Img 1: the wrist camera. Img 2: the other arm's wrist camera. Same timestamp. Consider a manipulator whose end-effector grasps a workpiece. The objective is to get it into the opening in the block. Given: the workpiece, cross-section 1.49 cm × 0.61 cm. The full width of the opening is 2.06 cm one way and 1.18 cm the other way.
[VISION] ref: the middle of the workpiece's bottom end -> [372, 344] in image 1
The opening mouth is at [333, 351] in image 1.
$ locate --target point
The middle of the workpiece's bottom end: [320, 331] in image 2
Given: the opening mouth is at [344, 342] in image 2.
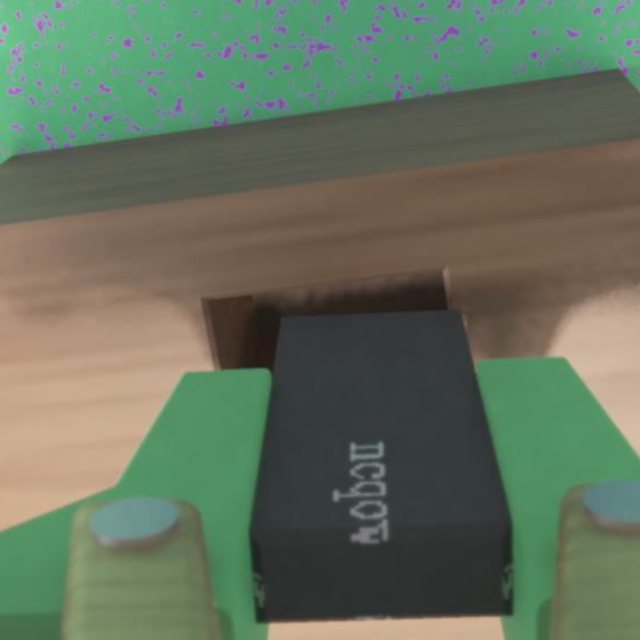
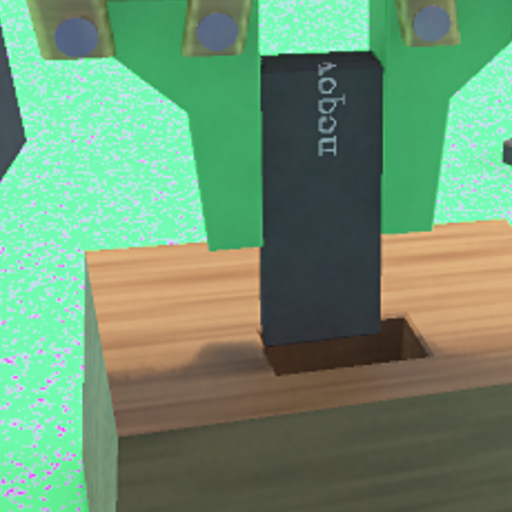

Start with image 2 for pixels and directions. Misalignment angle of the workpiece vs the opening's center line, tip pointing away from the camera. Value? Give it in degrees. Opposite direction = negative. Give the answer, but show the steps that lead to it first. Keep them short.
Tip at [320, 331]
30 mm back along its center line: [319, 118]
If it were straight, that would be at [334, 117]
The difference has a component of 1.1 px toward the camera
At about 2.64 px/mm, that's 1.1 / 2.64 = 0.4 mm
Its rear end leans asin(0.4 / 30) = 1° that way, so its tip points away from the camera
Final answer: 1
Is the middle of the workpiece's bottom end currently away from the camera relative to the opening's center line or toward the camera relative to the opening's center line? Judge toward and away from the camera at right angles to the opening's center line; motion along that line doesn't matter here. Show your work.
Image 2: tip at [320, 331], opening at [344, 342]
Image 1: tip at [372, 344], opening at [333, 351]
Let g be the gap along the axis, d the offset away from image 2's camera, and s the offset to the right in image 2
s ≈ -3.2 mm
In image 2 it looks 1.3 mm out along the axis: 0.87 g + 0.49 d + 0.01 s = 1.3
In image 1 it looks -1.2 mm out along the axis: 0.37 g + 0.93 d + 0.07 s = -1.2
Solving: g = 2.7 mm, d = -2.1 mm
Final answer: toward
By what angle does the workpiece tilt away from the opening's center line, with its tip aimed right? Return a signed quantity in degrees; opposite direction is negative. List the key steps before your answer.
Tip at [320, 331]
30 mm back along its center line: [319, 118]
If it were straight, that would be at [334, 117]
The difference has a component of 15.1 px left
At about 8.07 px/mm, that's 15.1 / 8.07 = 1.9 mm
Its rear end leans asin(1.9 / 30) = 4° that way, so its tip points right
Final answer: 4
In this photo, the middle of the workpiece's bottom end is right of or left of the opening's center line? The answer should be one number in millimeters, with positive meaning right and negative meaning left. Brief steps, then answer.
Tip at [320, 331], opening at [344, 342]
Gap along the axis ≈ 2.6 mm
Pushed straight in, it lands at [319, 349]
Its miss has a component of 24.6 px left
Scale that way ≈ 7.6 px/mm
Offset = 24.6 / 7.6 = 3.2 mm
Final answer: -3.2
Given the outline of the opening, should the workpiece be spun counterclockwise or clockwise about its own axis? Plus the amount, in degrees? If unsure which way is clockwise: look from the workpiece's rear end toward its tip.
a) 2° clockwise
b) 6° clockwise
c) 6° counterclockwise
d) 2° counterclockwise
c
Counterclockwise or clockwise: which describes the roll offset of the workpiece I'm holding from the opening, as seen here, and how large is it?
Clockwise, 6°.
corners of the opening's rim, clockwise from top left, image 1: [206, 301], [442, 272], [460, 400], [230, 425]
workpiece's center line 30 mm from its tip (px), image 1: [379, 513]
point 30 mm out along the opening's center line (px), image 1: [298, 516]
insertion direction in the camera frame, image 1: [0.10, -0.32, 0.94]
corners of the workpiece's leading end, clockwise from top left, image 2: [266, 329], [368, 317], [374, 334], [269, 347]
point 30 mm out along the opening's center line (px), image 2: [359, 132]
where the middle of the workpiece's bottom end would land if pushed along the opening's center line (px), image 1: [373, 334]
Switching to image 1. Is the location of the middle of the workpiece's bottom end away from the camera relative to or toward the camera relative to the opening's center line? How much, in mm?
toward, 2.2 mm
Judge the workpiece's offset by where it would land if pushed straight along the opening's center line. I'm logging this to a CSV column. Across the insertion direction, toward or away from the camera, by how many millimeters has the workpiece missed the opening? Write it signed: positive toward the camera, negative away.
2.2
